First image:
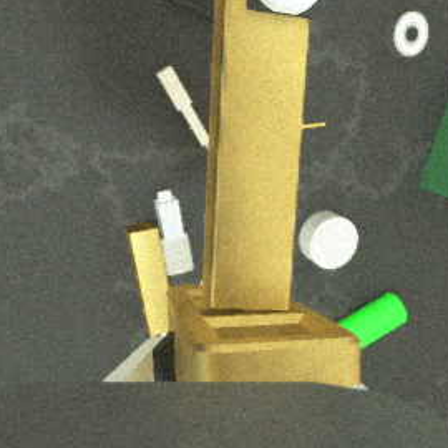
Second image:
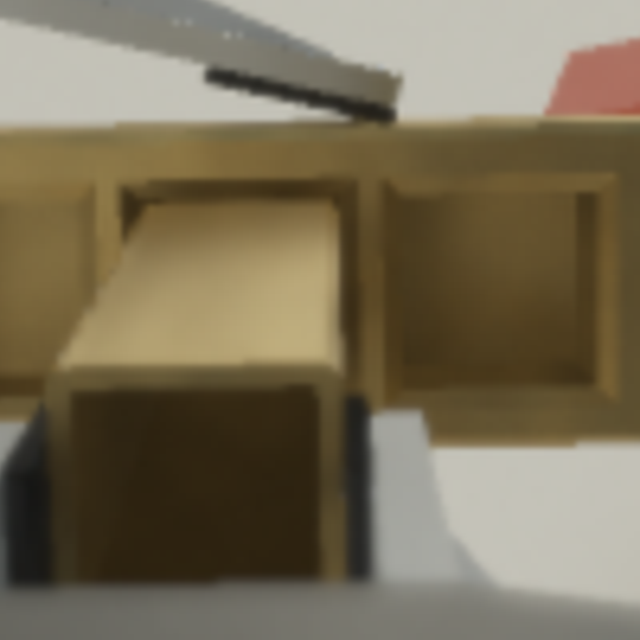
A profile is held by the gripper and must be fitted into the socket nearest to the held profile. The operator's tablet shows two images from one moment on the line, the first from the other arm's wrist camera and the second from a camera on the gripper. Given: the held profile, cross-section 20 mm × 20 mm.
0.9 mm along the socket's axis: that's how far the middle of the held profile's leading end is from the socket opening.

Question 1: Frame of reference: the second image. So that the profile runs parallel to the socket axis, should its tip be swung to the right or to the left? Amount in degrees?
0.8° left
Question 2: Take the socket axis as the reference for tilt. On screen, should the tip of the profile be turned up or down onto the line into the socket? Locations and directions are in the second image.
down
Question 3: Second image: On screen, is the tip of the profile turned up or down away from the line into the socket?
up
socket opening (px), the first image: [243, 306]
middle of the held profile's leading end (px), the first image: [243, 302]
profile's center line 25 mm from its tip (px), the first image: [249, 204]
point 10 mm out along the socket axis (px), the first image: [243, 267]
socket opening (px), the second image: [241, 298]
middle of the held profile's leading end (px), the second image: [242, 298]
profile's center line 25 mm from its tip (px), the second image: [231, 348]
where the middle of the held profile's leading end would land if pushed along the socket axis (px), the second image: [242, 297]
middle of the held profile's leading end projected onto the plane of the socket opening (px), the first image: [243, 306]
